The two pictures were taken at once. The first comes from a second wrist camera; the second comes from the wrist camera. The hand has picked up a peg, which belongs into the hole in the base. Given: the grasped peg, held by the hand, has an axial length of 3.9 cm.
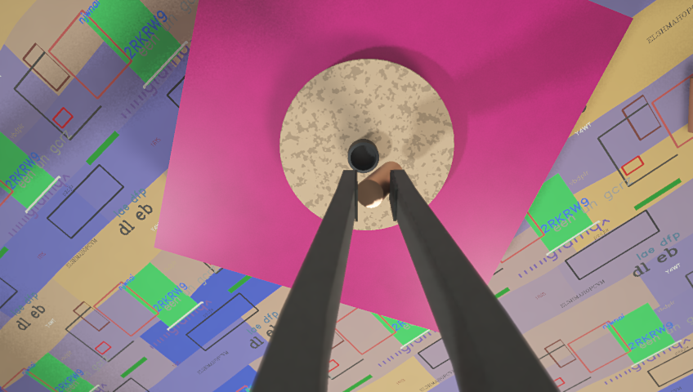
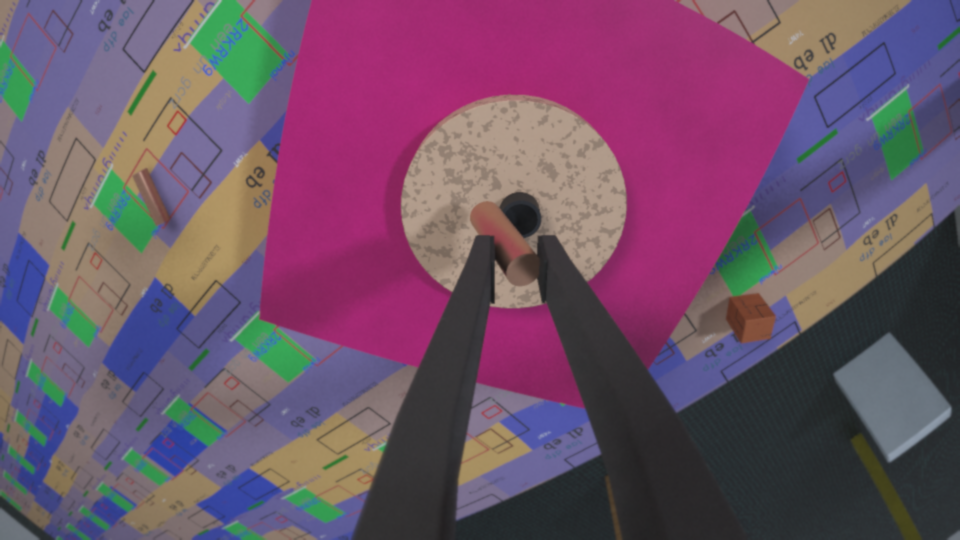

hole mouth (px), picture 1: (363, 158)
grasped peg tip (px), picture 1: (391, 172)
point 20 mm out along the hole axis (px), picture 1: (364, 168)
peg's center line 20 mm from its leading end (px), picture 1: (381, 182)
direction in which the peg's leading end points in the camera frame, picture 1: [0.34, -0.27, 0.90]
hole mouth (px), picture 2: (520, 219)
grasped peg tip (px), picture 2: (485, 215)
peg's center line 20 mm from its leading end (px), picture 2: (503, 241)
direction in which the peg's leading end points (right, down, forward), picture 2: [-0.30, -0.52, 0.80]
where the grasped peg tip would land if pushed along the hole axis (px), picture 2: (485, 206)
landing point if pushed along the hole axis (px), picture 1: (389, 168)
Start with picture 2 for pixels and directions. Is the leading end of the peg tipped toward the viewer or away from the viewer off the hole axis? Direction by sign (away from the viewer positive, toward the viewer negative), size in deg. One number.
-4
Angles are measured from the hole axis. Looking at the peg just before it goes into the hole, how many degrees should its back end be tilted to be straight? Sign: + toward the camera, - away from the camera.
+4°
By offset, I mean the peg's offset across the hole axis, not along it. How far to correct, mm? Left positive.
-13.4 mm
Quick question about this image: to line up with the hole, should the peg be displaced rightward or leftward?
It should be displaced rightward.
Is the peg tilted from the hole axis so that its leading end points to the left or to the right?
left
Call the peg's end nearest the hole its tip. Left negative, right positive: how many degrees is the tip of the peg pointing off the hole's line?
-18°
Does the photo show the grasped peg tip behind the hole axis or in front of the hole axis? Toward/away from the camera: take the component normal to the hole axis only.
in front
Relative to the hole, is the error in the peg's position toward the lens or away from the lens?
Toward the lens
